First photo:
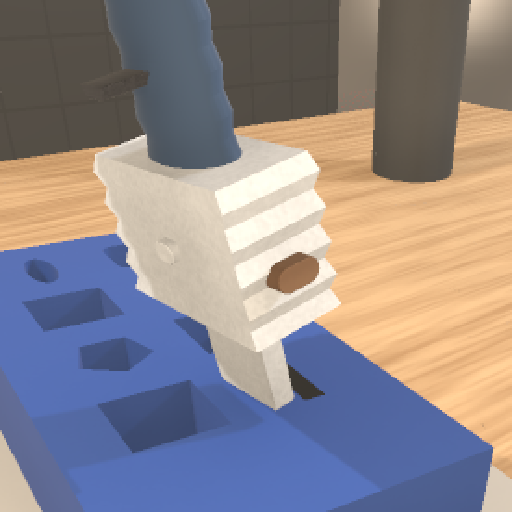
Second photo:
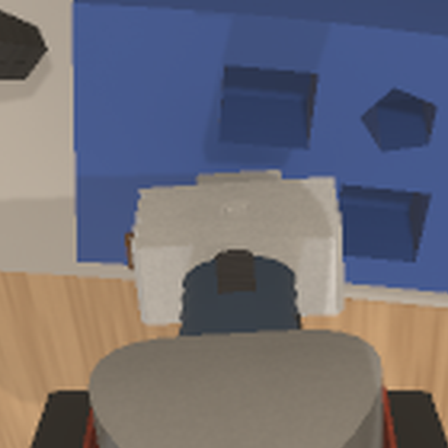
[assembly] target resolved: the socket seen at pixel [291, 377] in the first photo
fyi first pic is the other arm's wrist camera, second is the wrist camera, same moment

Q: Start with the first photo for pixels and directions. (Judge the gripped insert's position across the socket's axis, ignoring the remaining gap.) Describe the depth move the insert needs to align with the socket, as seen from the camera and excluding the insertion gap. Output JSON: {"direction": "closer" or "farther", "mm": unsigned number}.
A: {"direction": "farther", "mm": 7.3}
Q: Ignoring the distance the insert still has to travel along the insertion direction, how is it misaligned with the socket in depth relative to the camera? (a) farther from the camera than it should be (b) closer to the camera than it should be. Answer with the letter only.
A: b
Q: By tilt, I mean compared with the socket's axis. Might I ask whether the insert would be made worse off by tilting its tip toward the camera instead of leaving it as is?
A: No
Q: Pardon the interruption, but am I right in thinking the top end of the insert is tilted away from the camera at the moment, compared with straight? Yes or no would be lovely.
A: No
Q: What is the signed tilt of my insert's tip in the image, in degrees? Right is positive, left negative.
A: 11°
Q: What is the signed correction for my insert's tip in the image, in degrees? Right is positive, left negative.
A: -11°
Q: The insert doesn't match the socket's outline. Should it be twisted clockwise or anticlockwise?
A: clockwise
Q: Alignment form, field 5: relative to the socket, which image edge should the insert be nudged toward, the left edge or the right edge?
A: Right edge
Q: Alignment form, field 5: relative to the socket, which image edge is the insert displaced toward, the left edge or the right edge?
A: Left edge
